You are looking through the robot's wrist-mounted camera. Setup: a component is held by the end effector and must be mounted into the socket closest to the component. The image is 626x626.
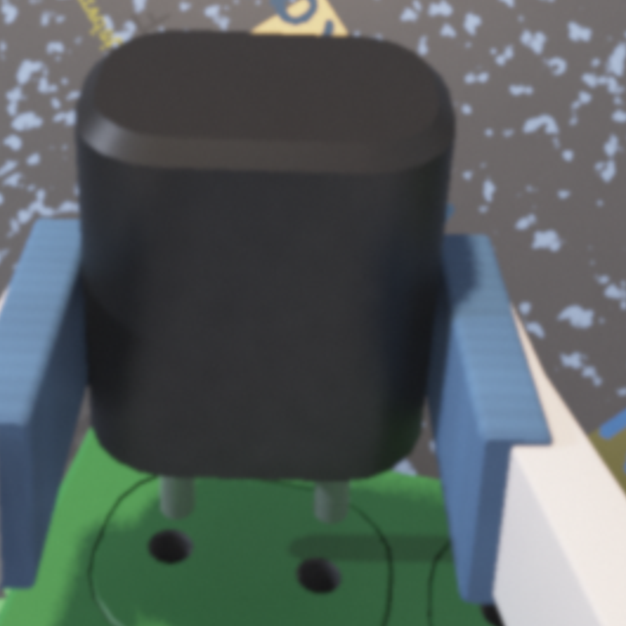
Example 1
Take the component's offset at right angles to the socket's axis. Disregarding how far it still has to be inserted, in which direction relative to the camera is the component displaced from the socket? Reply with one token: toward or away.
away

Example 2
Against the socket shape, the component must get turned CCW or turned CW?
CW

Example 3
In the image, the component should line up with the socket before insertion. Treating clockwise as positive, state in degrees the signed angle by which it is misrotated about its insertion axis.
-8.6°

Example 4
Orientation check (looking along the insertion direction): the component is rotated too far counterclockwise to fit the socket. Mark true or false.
True

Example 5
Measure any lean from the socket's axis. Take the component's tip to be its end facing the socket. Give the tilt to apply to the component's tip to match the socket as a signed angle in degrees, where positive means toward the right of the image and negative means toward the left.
-3.4°

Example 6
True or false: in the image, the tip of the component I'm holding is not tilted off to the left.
True

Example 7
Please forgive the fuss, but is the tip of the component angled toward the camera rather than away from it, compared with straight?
No

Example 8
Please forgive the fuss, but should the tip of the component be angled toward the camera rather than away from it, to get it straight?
Yes
